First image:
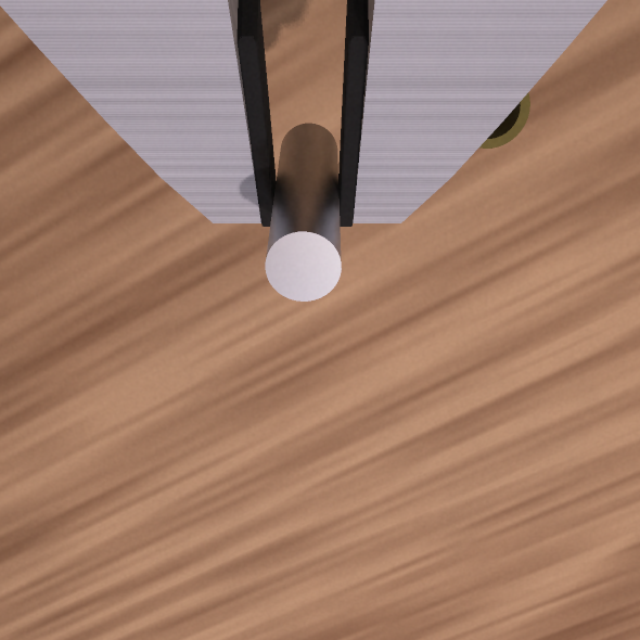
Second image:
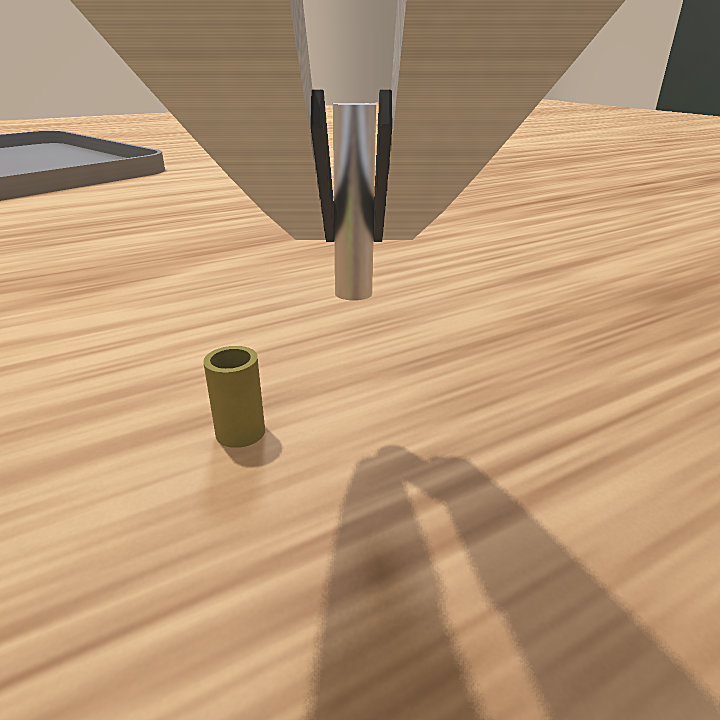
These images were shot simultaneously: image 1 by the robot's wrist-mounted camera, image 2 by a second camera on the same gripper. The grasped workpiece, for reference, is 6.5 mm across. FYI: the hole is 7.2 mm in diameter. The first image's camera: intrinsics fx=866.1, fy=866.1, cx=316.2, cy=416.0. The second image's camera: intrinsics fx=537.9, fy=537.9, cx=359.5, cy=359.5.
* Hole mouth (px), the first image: [490, 109]
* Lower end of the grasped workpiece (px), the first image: [309, 152]
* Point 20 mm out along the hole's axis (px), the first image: [523, 153]
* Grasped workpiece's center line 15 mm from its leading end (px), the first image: [306, 202]
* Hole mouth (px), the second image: [230, 358]
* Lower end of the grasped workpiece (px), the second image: [353, 293]
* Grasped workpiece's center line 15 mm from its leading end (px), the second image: [354, 205]
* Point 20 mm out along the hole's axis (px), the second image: [216, 251]
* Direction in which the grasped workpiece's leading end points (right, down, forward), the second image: [-0.01, 0.89, 0.45]
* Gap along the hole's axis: 11.8 mm
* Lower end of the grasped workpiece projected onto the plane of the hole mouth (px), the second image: [353, 353]
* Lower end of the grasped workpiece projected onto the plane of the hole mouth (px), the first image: [310, 126]

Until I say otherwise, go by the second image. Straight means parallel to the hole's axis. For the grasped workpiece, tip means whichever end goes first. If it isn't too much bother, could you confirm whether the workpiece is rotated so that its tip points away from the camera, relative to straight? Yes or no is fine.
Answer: No

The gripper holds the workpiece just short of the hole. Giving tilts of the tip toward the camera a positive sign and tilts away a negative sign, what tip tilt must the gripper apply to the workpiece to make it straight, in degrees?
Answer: -3°

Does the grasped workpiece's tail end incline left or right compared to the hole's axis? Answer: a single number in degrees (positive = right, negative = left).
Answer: 1

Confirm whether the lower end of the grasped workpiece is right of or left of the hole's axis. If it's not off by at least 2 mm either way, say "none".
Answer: Right

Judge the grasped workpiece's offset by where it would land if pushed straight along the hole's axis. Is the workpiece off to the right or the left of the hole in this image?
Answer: The right

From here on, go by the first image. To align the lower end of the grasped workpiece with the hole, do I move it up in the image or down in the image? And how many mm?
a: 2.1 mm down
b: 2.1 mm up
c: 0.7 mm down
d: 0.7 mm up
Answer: b

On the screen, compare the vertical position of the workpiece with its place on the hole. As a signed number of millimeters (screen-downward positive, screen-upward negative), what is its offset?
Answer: +2.1 mm
